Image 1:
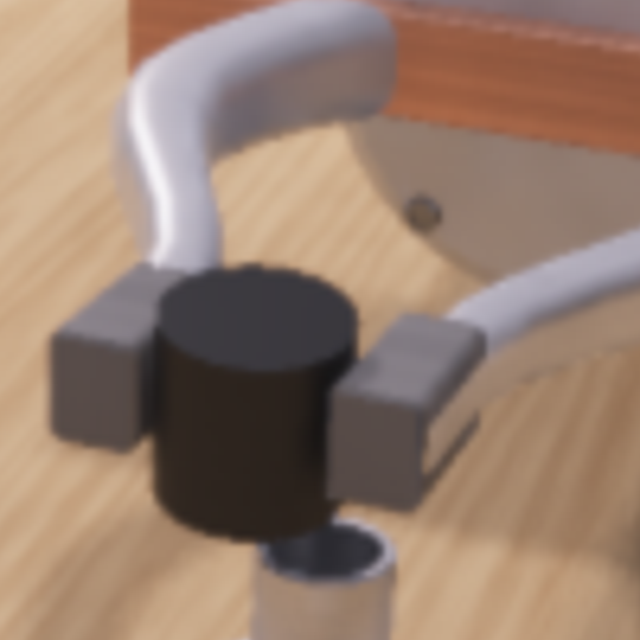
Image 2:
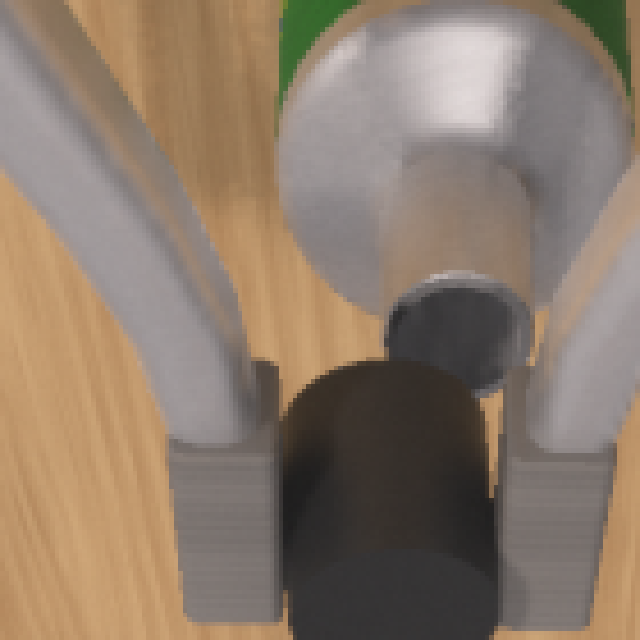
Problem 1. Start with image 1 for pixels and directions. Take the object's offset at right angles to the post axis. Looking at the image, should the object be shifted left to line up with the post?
No
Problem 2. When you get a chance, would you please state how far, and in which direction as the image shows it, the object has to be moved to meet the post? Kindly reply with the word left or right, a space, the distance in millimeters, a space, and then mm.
right 7 mm
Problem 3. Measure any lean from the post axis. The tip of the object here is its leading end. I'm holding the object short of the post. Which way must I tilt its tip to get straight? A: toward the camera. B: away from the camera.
A
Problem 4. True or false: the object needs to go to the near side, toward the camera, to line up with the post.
False
